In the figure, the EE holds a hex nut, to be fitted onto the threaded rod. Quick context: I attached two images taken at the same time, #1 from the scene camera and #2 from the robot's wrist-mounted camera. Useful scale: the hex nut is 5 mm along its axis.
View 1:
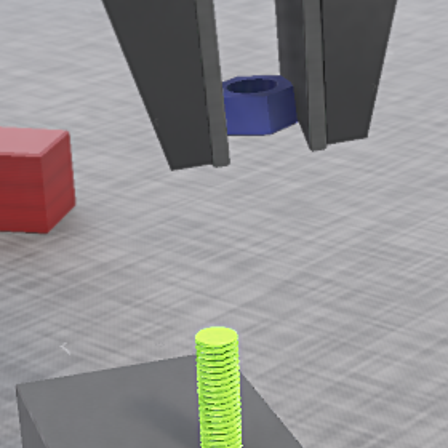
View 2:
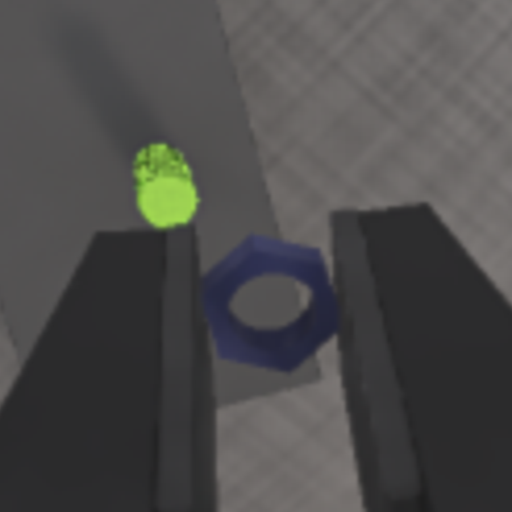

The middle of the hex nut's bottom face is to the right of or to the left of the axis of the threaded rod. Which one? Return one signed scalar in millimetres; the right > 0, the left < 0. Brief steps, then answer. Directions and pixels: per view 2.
Leading end at [268, 293], threaded rod at [167, 201]
Gap along the axis ≈ 29.6 mm
Pushed straight on, it lands at [229, 210]
Its miss has a component of 62.0 px to the right
Scale that way ≈ 9.86 px/mm
Offset = 62.0 / 9.86 = 6.3 mm
=> +6.3
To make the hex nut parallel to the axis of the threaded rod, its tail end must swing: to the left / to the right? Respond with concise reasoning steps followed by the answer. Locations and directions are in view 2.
Leading end at [268, 293]
10 mm back along its center line: [277, 333]
If it were straight, that would be at [287, 332]
The difference has a component of 9.9 px to the left
At about 14.09 px/mm, that's 9.9 / 14.09 = 0.7 mm
Its tail end leans asin(0.7 / 10) = 4° that way, so its leading end points to the right
=> Right
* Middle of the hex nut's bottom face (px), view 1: [256, 124]
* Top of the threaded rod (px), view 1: [216, 334]
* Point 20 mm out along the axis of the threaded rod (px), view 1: [209, 196]
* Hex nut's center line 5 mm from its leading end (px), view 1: [252, 86]
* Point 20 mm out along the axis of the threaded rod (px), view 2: [180, 252]
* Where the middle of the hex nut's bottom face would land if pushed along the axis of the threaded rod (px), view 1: [262, 335]
